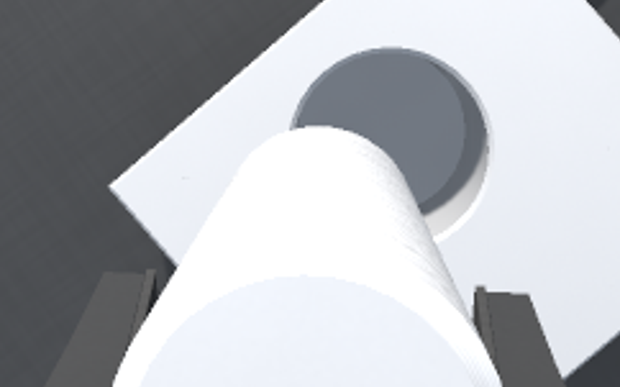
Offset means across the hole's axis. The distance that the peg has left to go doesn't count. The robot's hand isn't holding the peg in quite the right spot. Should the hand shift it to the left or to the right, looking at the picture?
It should shift it to the right.

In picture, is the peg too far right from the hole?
No

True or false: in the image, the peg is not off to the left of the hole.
False

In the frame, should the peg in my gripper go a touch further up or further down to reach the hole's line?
up

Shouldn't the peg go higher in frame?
Yes

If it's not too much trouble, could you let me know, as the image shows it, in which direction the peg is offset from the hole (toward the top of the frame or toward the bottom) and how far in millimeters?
Toward the bottom of the frame, 9 mm
